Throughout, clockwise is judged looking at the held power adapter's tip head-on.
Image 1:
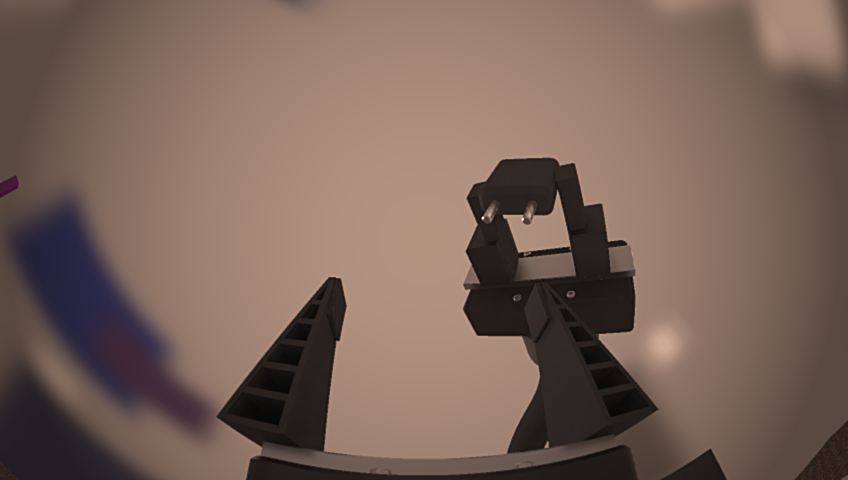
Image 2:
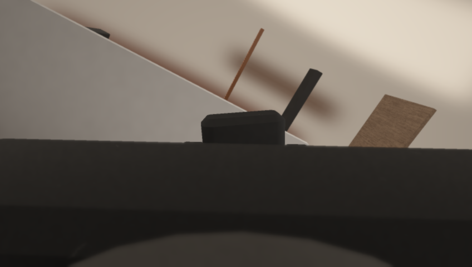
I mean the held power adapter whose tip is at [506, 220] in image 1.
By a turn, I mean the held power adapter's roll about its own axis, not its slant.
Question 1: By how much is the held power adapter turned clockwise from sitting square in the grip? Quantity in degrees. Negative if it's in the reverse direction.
+10
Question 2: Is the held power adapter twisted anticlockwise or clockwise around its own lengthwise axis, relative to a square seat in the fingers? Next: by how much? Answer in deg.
10 degrees clockwise
